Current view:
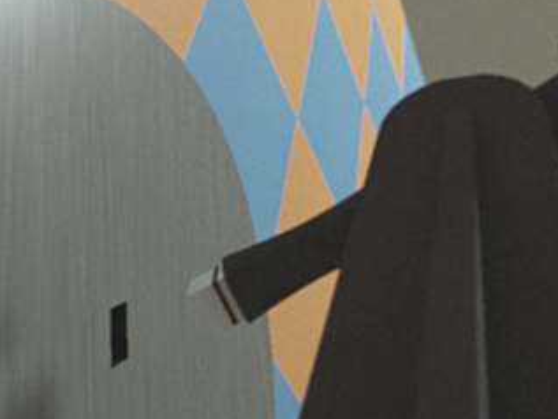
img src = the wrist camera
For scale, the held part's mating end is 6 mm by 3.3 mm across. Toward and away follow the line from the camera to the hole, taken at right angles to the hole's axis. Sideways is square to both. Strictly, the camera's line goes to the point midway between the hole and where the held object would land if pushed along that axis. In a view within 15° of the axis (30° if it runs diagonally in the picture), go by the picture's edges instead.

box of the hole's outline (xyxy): [109, 300, 128, 369]
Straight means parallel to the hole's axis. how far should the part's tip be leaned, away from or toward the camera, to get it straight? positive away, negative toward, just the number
+6°
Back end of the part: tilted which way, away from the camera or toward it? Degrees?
Away from the camera, 6°
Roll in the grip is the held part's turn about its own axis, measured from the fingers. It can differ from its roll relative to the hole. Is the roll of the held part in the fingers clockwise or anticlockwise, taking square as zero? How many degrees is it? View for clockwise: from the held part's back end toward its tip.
11° clockwise
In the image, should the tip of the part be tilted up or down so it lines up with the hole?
up
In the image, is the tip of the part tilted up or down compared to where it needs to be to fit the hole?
down
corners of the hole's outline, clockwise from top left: (109, 308), (127, 300), (128, 358), (110, 369)
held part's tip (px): (199, 309)
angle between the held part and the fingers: 107°
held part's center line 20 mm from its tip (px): (351, 229)
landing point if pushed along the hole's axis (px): (99, 323)
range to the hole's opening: 11.6 cm
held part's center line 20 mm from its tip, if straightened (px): (360, 286)
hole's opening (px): (119, 333)
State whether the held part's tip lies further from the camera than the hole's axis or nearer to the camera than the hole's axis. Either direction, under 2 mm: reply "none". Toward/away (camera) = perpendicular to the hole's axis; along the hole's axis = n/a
nearer
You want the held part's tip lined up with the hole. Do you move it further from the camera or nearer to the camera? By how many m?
0.005 m further
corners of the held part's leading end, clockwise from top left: (189, 280), (211, 321), (208, 339), (186, 297)
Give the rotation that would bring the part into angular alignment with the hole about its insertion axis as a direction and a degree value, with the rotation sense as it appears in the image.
clockwise 24 deg
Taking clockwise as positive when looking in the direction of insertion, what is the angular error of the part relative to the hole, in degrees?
-24°
